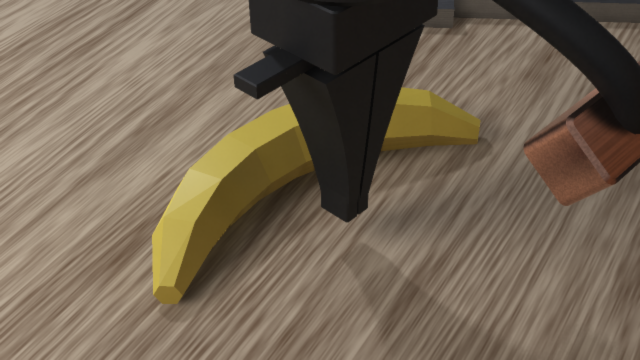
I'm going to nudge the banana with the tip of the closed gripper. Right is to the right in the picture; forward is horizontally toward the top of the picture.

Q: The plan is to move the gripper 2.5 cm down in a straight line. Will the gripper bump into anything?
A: Yes
